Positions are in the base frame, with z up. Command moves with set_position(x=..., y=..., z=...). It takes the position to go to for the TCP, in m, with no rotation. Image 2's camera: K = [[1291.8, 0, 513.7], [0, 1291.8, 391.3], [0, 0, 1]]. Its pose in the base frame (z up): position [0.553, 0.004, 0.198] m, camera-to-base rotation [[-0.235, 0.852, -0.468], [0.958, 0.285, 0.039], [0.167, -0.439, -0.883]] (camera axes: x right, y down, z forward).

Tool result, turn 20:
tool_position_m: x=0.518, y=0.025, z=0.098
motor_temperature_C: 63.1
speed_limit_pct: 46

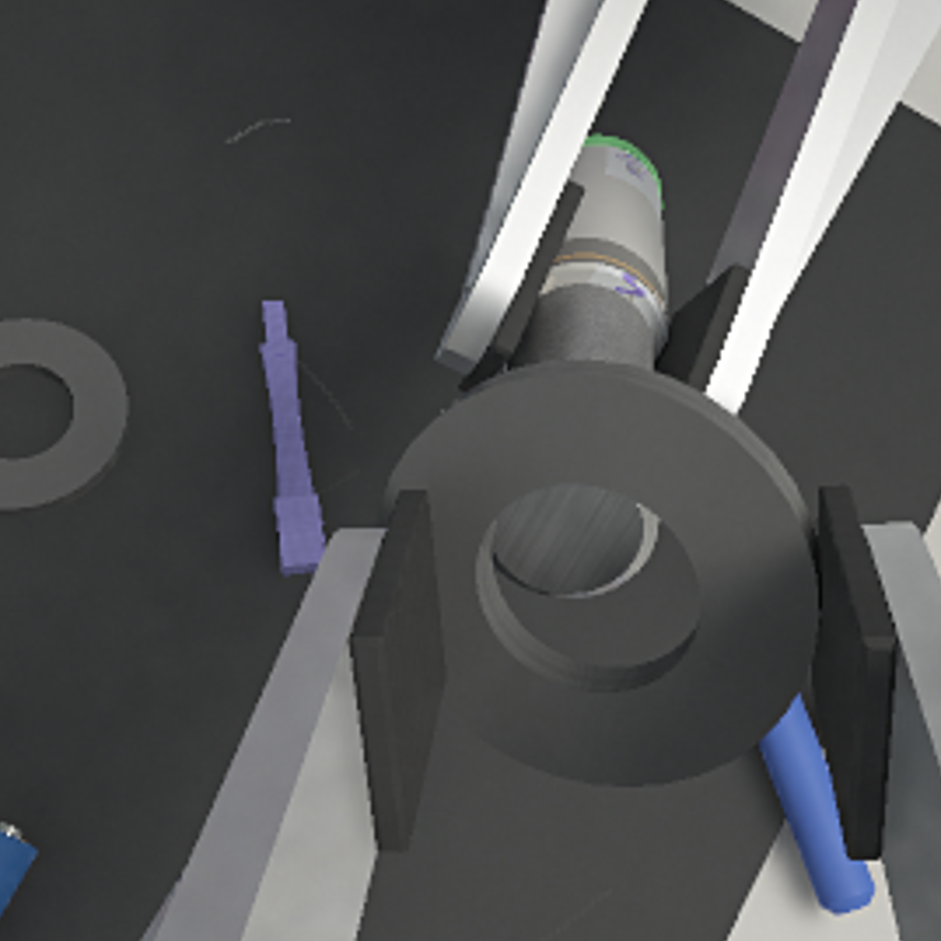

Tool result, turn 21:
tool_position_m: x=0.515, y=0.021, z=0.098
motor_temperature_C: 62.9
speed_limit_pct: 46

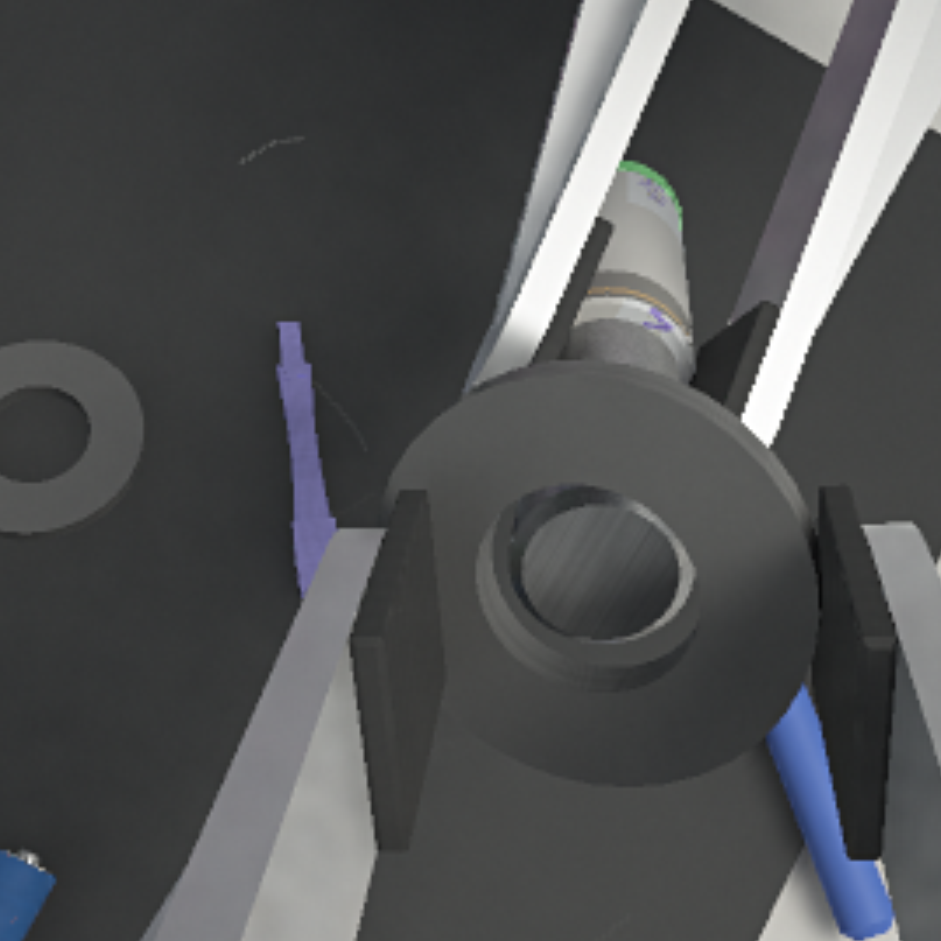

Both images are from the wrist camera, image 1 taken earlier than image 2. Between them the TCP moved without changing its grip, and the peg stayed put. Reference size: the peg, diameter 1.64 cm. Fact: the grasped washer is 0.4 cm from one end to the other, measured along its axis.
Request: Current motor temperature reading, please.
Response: 62.9 C

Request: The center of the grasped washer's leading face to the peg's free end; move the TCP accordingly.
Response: set_position(x=0.513, y=0.022, z=0.093)
